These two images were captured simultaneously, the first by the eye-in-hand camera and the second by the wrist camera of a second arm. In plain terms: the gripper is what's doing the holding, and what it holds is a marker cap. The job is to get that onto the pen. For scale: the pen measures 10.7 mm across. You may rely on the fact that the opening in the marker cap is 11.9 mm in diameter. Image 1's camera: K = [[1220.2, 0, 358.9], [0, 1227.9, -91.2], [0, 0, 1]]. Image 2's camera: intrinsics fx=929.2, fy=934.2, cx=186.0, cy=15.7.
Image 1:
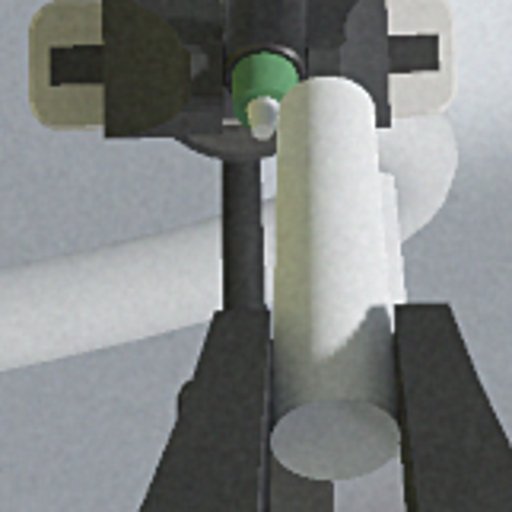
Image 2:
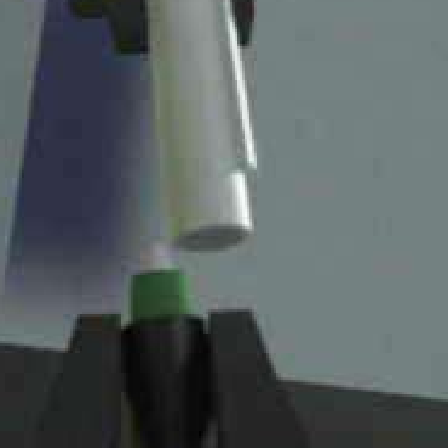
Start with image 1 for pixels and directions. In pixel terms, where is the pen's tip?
(262, 132)

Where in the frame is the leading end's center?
(325, 113)

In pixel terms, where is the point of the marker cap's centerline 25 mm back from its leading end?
(329, 236)

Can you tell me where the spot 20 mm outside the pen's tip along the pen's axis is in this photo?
(259, 234)

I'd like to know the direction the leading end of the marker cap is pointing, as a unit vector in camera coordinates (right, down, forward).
[-0.04, -0.52, 0.85]

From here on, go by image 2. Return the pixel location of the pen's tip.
(156, 247)

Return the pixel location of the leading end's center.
(210, 239)

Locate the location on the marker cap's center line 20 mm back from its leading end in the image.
(198, 135)

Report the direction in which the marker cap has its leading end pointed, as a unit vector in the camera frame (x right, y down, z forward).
[0.10, 0.84, -0.53]

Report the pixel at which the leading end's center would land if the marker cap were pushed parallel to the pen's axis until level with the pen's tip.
(211, 250)

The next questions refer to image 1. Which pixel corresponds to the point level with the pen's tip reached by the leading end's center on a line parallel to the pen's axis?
(325, 104)

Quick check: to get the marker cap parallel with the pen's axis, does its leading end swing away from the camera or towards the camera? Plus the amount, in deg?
4° towards

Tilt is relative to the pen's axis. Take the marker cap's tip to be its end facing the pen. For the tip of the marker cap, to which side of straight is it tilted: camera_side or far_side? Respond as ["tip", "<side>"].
["tip", "far_side"]

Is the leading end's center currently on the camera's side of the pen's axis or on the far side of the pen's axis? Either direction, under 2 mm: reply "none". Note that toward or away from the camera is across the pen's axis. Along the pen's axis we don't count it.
camera's side

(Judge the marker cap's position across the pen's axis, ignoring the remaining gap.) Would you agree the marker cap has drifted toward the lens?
Yes
